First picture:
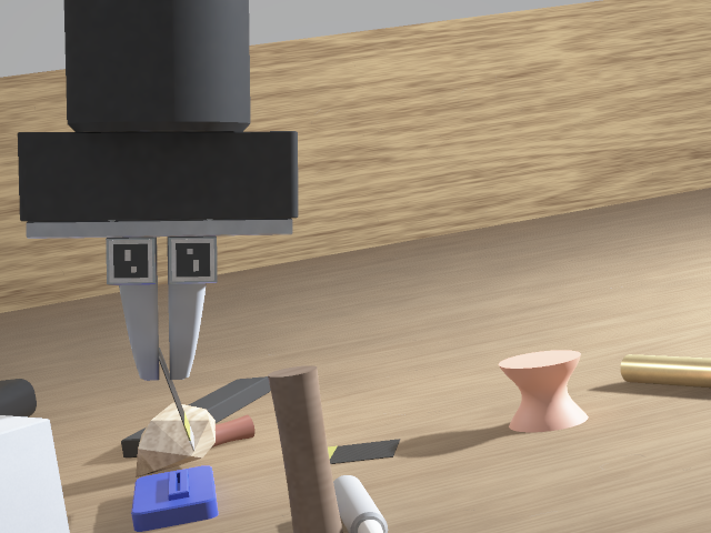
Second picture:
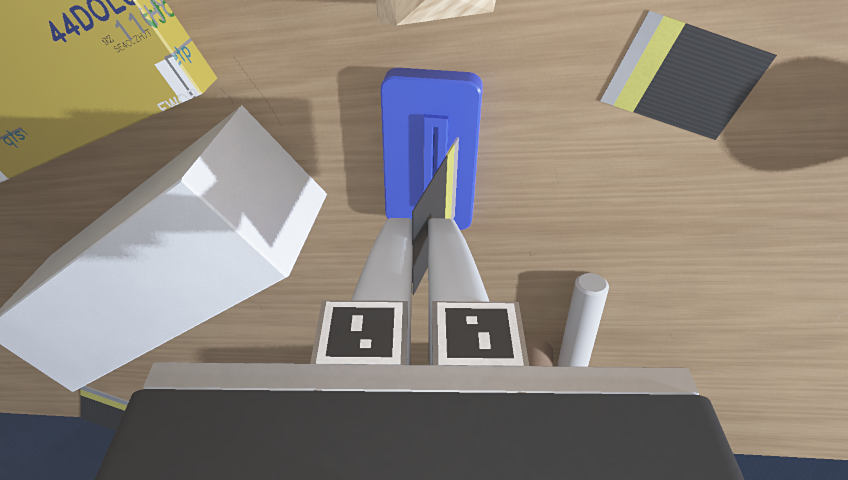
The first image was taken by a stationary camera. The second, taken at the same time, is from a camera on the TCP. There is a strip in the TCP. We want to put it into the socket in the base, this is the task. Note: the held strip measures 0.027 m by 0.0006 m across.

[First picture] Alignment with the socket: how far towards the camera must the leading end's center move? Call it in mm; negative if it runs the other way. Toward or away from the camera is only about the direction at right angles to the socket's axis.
5
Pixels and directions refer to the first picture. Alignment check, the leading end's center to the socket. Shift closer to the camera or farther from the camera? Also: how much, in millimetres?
5 mm closer
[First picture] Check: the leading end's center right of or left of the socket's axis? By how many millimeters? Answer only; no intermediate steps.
8 mm right
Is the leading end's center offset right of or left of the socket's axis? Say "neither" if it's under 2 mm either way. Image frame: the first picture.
right
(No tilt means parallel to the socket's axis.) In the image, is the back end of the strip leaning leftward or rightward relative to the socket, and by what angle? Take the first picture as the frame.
Leftward, 11°
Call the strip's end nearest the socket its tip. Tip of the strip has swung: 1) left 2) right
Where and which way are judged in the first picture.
2
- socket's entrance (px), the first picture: (177, 481)
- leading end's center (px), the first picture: (193, 443)
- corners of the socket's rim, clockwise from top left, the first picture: (176, 472), (179, 472), (179, 490), (176, 491)
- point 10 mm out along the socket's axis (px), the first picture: (173, 454)
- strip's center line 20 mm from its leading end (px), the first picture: (174, 392)
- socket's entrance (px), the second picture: (434, 167)
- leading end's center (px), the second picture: (455, 178)
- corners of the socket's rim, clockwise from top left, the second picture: (433, 127), (437, 128), (435, 204), (431, 203)
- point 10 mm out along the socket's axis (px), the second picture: (429, 186)
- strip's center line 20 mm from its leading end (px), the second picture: (433, 218)
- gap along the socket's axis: 12 mm
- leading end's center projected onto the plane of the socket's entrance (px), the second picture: (459, 156)
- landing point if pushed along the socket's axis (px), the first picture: (198, 474)
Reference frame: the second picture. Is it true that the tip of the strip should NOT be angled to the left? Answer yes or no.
no
